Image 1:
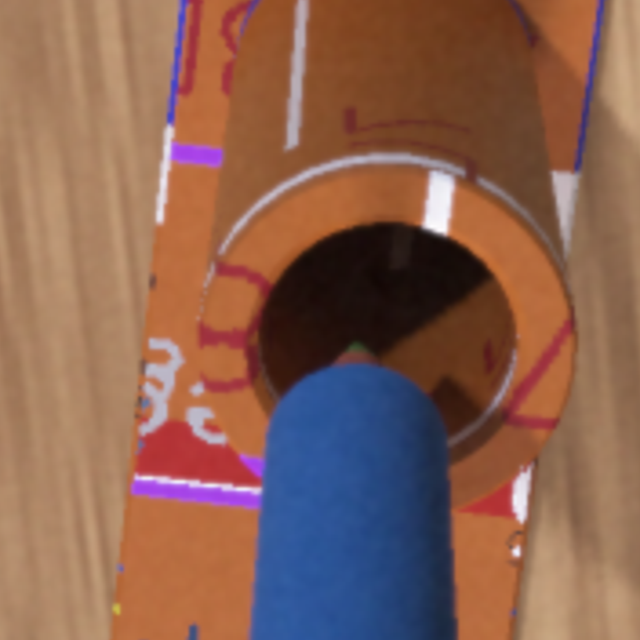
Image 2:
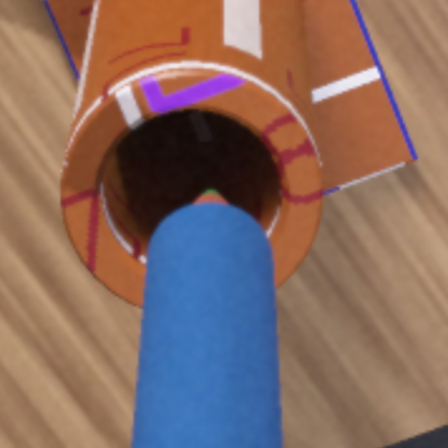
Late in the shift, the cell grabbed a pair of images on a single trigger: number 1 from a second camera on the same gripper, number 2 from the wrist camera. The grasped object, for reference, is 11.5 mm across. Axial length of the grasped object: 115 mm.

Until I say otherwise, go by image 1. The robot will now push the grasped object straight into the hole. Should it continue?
Yes. It's lined up and straight, so guide it straight in.
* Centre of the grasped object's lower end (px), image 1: (357, 351)
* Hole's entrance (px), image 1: (387, 349)
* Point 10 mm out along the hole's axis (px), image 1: (388, 404)
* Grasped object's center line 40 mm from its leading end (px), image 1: (354, 611)
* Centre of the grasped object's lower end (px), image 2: (211, 194)
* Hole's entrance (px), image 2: (191, 197)
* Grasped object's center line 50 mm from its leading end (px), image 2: (207, 430)
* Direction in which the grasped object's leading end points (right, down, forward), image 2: [0.01, -0.26, 0.97]
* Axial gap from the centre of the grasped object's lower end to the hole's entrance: 1.1 mm
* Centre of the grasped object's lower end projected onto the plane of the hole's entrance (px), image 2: (211, 190)
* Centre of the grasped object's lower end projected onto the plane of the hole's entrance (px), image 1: (357, 345)
